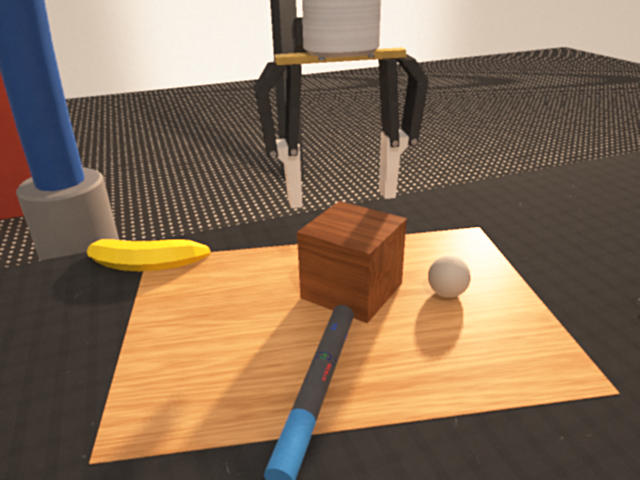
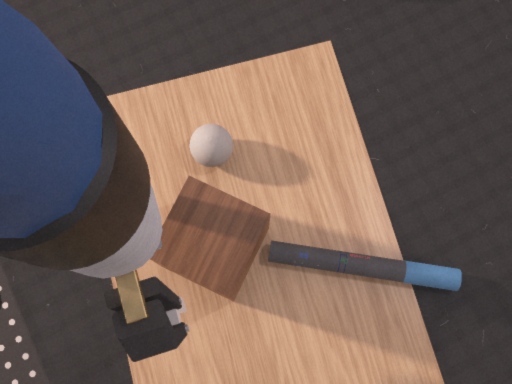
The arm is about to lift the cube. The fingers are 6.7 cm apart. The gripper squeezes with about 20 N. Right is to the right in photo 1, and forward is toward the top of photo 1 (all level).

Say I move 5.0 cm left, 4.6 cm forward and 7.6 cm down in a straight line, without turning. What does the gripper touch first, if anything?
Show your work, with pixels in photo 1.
Path of the gripper's tip: (341, 197) to (287, 250)
Height above the table: 6.7 cm to -1.0 cm
After 9.0 cm, a finger hits the table at (326, 236).
Answer: The table
